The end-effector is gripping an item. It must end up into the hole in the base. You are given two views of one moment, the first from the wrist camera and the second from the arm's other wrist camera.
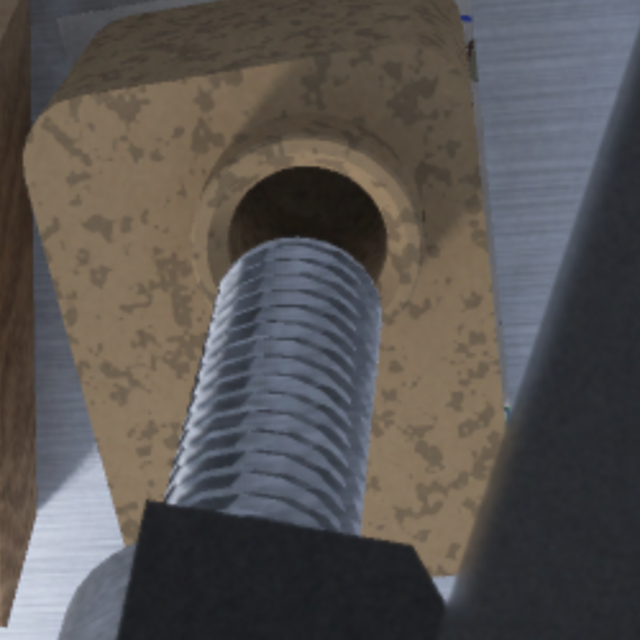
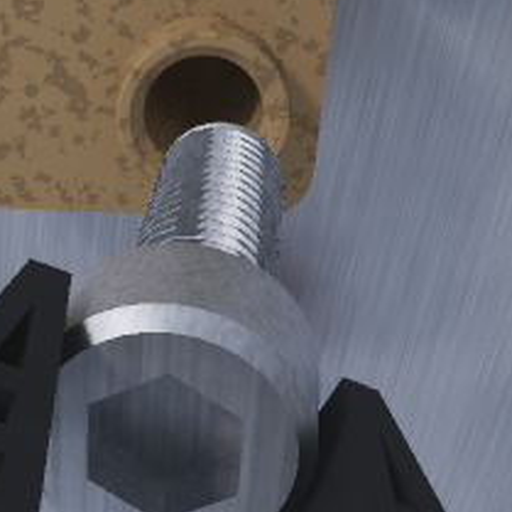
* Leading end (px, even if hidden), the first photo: (299, 309)
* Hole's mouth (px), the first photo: (306, 252)
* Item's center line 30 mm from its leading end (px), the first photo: (263, 511)
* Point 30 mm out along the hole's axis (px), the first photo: (287, 378)
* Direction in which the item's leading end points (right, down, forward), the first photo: [0.11, -0.67, 0.73]
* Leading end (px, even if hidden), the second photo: (221, 180)
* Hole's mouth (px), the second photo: (204, 118)
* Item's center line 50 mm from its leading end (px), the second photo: (177, 385)
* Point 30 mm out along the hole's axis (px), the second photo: (214, 216)
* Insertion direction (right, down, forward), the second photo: [-0.03, -0.52, 0.86]
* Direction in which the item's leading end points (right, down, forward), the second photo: [0.10, -0.46, 0.88]
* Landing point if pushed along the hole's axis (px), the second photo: (214, 123)
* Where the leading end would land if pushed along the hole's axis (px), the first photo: (309, 237)

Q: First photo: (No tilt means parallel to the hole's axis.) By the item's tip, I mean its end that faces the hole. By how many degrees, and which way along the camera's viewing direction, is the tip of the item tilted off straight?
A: 8° toward the camera

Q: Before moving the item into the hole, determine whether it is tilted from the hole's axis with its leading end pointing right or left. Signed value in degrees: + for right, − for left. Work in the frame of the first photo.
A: 1

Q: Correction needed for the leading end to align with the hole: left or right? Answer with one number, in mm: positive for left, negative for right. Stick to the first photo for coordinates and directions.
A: 0

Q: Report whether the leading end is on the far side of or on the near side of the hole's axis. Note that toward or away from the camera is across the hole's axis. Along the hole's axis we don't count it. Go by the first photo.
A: Near side

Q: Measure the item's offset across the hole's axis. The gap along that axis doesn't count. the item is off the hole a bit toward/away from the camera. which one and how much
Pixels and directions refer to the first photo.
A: toward, 2 mm

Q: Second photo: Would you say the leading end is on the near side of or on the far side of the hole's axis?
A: Far side

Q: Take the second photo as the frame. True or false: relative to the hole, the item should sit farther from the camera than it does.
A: False
